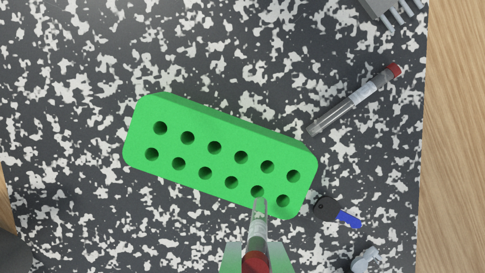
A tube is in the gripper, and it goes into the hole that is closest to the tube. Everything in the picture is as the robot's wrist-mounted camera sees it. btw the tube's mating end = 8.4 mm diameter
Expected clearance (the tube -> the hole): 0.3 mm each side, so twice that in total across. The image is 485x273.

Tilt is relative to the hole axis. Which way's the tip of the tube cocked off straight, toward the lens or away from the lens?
Away

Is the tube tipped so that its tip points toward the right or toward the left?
Its tip points toward the right.

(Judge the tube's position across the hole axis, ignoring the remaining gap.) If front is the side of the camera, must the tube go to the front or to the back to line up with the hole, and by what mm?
To the back, 1.7 mm.

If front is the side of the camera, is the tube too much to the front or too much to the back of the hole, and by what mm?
Too much to the front, 1.7 mm.

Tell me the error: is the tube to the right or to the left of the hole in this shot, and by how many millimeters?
To the right, 1.0 millimeters

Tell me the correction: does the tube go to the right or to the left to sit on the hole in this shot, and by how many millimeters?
To the left, 1.0 millimeters
